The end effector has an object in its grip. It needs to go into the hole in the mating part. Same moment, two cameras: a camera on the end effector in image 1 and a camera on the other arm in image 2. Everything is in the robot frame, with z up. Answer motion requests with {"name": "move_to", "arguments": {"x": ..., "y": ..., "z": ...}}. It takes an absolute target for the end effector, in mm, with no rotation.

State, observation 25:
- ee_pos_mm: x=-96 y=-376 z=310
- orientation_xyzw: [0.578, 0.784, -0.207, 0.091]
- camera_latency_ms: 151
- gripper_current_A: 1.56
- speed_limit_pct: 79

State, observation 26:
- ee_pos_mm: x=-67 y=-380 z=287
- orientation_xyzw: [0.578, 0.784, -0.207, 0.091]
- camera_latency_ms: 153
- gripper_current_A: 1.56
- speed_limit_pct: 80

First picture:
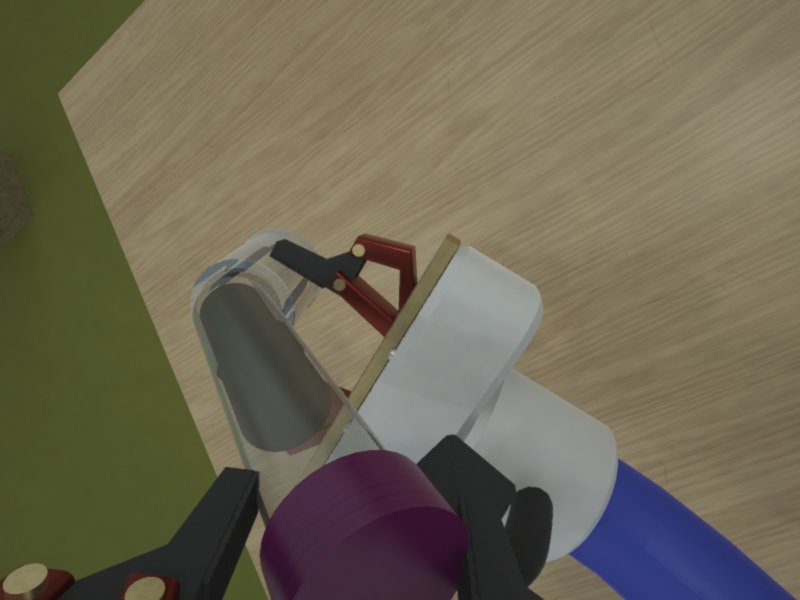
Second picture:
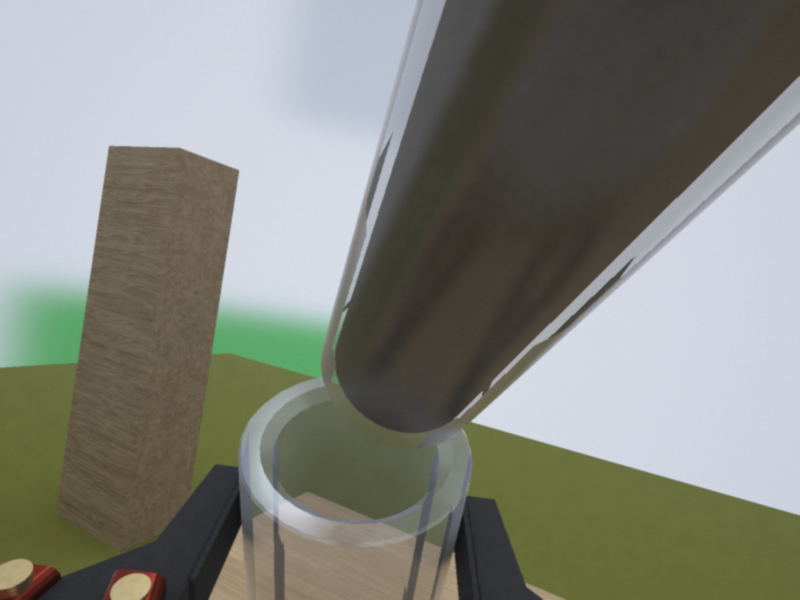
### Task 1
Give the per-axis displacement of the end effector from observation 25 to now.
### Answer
x=29 y=-4 z=-23
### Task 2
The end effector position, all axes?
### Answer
x=-67 y=-380 z=287
